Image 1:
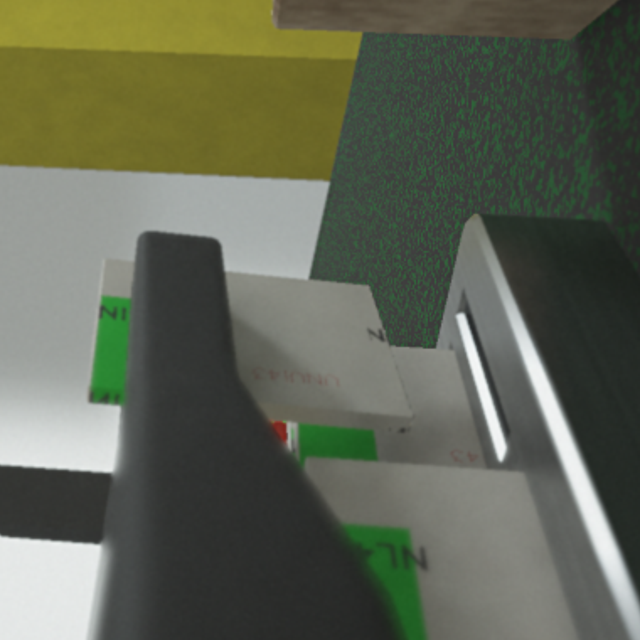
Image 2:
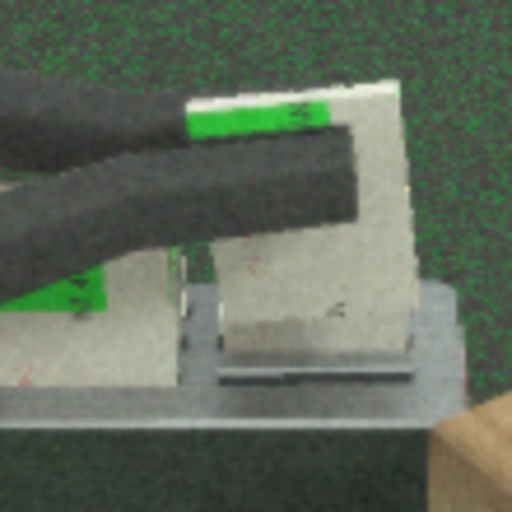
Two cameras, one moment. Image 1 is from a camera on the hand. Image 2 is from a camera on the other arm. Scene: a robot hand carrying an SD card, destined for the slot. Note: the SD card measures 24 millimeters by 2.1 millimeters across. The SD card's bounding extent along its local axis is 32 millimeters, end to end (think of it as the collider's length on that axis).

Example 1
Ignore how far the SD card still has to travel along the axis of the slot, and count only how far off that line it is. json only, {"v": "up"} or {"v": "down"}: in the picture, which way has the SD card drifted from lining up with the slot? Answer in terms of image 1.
{"v": "up"}
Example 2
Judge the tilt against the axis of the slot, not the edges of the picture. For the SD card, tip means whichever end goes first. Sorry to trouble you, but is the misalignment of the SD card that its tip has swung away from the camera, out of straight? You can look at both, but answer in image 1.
Yes
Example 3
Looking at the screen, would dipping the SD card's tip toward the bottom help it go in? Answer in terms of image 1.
No
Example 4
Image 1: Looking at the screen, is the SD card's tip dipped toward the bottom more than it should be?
Yes
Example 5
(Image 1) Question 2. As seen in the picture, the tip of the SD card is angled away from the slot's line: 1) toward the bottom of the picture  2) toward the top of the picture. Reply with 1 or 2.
1
